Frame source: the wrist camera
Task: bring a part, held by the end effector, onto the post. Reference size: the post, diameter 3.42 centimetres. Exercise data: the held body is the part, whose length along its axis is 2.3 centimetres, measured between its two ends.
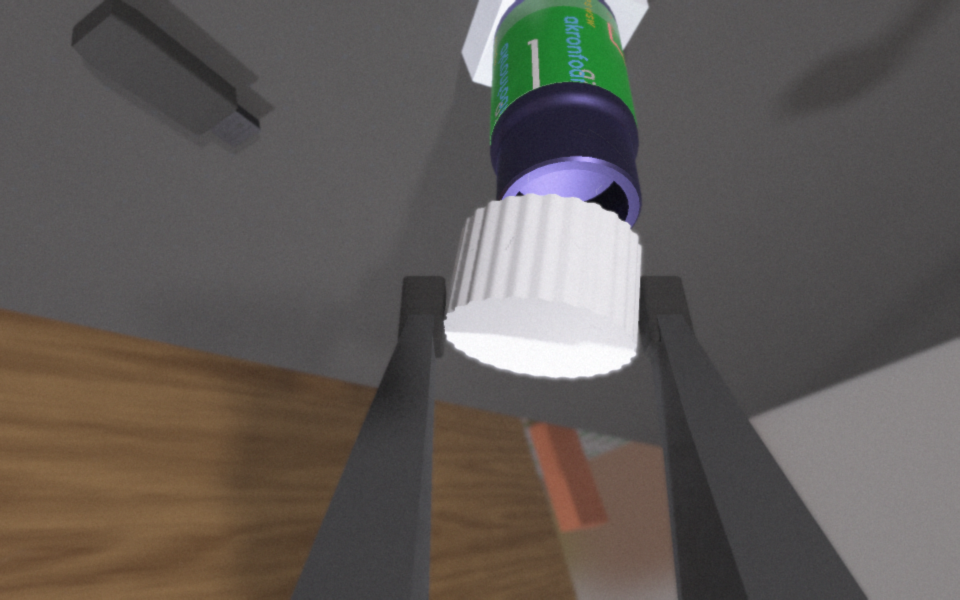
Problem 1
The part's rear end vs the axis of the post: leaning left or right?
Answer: Left

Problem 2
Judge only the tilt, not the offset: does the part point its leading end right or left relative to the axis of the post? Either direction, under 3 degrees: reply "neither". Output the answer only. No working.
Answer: Right

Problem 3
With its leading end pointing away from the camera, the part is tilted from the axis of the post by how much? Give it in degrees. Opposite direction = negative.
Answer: -6

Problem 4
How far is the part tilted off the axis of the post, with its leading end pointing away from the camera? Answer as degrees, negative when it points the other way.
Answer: -6

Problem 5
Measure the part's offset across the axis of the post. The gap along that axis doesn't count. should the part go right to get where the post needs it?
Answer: yes

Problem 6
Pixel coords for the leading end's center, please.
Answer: (549, 249)

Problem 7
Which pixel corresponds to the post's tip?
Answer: (568, 214)

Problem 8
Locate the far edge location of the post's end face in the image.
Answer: (569, 257)

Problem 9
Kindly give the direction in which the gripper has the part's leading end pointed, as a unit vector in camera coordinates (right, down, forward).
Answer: [0.16, -0.88, 0.44]

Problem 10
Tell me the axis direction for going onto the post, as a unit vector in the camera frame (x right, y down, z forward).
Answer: [0.03, -0.83, 0.56]

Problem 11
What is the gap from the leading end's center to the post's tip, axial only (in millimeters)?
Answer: 10 mm

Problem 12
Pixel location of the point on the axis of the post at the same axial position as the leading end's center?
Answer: (570, 248)

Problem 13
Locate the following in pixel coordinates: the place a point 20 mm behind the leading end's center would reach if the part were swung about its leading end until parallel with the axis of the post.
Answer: (552, 324)

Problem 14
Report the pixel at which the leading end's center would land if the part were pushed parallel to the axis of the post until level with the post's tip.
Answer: (547, 215)
